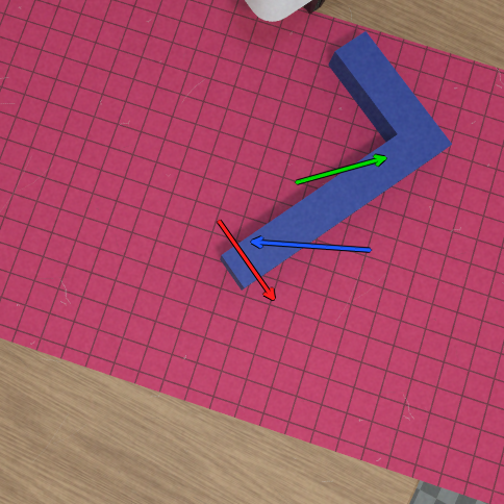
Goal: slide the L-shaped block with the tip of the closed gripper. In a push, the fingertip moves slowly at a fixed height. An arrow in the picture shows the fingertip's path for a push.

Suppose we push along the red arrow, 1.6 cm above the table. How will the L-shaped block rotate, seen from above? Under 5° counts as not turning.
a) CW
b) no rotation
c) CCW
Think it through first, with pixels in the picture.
The push goes from (219, 221) to (273, 298).
In the picture, it goes mostly down.
The center of mass is at (347, 168).
The push's line passes left of the center of mass.
Pushing down, left of the center of mass, turns it counterclockwise.
Answer: c
